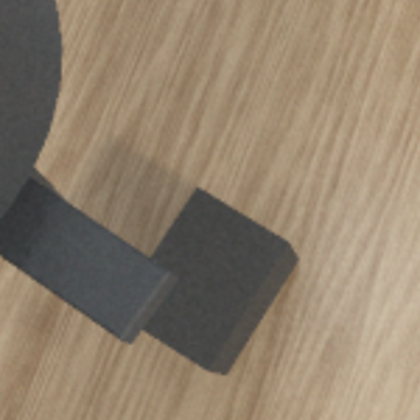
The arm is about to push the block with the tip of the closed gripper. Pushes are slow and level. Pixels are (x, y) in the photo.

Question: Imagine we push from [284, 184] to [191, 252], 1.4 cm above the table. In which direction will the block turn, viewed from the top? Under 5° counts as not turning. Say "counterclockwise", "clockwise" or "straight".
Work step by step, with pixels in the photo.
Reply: In the photo, it goes mostly left.
The center of mass is at [212, 284].
The push's line passes above the center of mass.
Pushing left, above the center of mass, turns it counterclockwise.
Answer: counterclockwise
